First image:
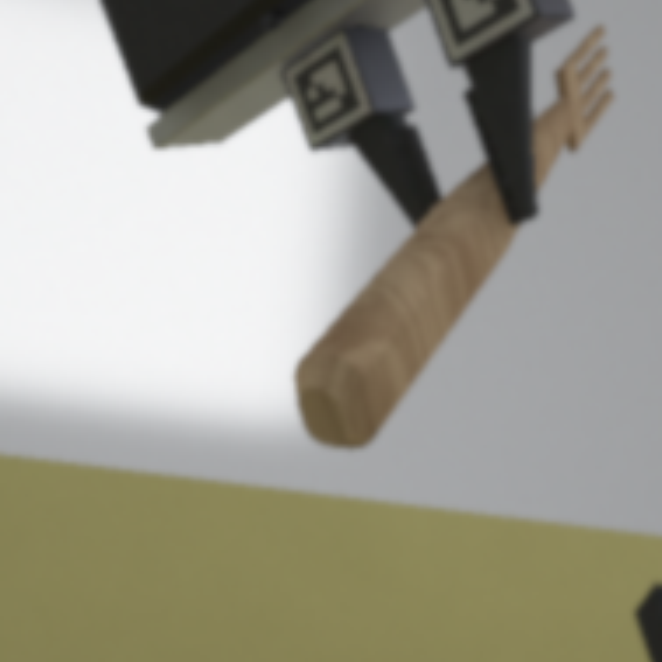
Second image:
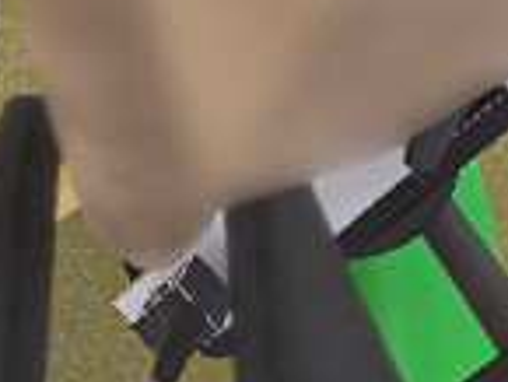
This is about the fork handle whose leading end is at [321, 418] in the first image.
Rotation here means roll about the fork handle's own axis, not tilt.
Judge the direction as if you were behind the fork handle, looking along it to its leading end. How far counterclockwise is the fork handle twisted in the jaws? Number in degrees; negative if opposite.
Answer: 17
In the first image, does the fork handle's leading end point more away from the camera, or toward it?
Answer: Toward
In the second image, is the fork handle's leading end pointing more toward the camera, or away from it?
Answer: Away
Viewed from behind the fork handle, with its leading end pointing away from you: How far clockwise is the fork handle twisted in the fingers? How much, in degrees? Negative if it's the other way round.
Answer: -17
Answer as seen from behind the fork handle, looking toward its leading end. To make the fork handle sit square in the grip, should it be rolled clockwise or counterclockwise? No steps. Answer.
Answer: Clockwise
